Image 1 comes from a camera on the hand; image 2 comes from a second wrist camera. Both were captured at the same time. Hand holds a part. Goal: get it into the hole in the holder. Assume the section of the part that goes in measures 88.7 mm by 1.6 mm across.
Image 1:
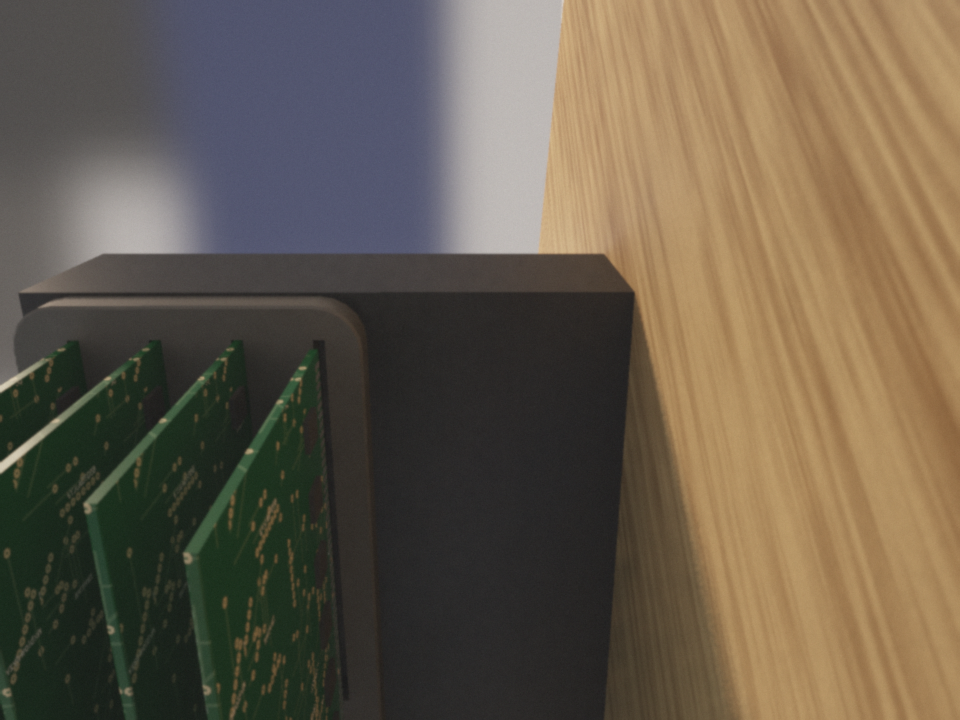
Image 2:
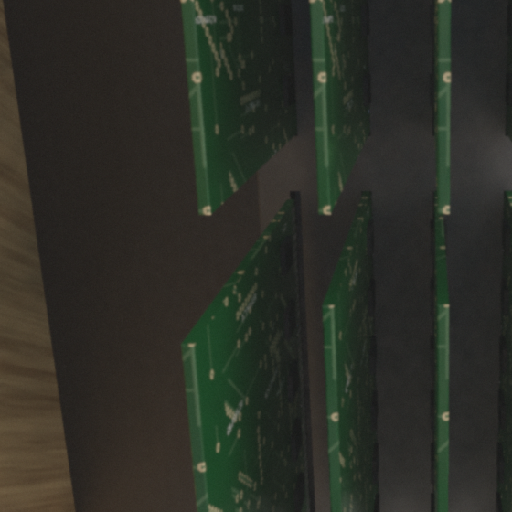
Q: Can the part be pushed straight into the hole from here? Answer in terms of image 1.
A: Yes. It's lined up and straight, so push it straight in.
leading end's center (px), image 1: (328, 549)
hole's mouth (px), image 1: (332, 536)
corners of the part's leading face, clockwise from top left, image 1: (310, 359), (319, 359), (343, 708), (336, 708)
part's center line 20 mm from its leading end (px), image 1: (309, 610)
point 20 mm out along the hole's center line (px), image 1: (315, 594)
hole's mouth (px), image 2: (303, 371)
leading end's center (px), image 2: (300, 383)
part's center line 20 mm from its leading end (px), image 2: (283, 433)
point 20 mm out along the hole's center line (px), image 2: (287, 419)
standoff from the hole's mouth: 5 mm
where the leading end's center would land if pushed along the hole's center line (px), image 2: (303, 372)
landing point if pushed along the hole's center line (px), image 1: (332, 536)
